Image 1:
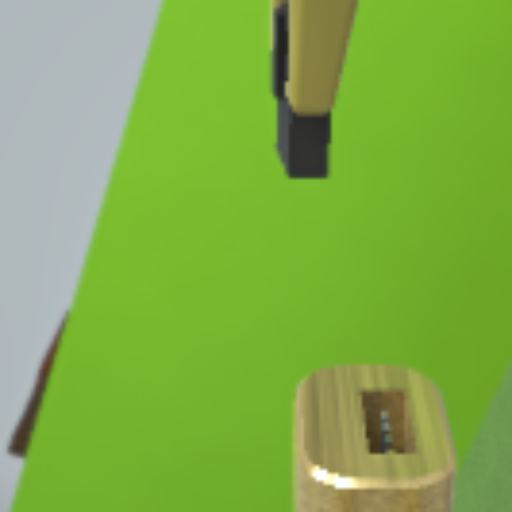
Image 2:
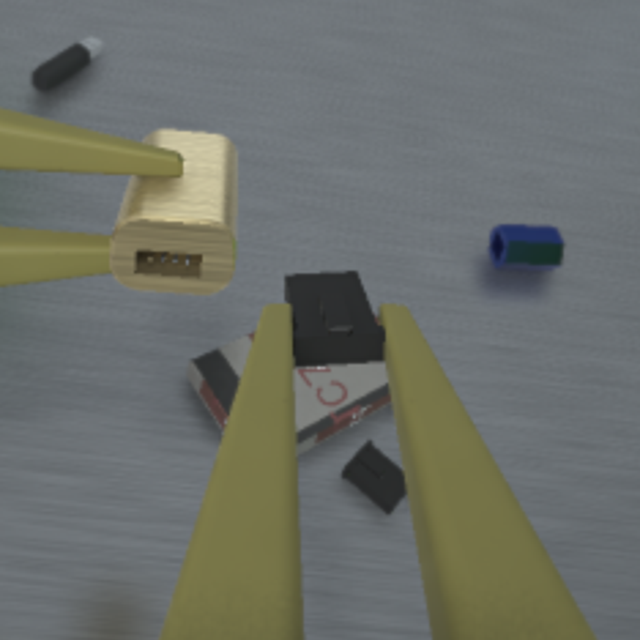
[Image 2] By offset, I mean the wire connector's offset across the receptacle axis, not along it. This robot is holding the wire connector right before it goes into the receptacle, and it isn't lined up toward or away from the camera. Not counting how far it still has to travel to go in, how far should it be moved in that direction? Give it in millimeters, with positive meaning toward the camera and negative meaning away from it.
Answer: -6.5 mm

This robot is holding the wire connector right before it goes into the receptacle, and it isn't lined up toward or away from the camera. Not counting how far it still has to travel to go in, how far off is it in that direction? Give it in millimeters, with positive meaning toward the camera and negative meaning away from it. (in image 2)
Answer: +6.5 mm

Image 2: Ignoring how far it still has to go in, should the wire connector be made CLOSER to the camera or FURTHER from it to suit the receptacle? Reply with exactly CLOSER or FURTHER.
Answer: FURTHER

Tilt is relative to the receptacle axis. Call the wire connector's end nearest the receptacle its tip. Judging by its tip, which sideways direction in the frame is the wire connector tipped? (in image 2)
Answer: Left

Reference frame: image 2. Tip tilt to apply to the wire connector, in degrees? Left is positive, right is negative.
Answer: -4°

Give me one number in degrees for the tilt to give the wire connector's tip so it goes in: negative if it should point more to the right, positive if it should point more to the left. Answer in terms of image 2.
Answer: -4°

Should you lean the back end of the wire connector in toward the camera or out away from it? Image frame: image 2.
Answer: toward

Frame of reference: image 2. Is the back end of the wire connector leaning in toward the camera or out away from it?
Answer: away

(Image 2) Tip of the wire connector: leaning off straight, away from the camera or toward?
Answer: Toward

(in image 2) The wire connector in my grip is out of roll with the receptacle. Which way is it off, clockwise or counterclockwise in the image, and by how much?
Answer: Counterclockwise, by 6°.

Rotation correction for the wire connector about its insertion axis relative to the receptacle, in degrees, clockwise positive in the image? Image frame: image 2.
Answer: +6

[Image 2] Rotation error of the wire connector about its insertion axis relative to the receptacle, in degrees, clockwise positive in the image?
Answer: -6

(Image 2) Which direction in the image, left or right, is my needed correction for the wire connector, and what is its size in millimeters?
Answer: Left, 28.8 mm
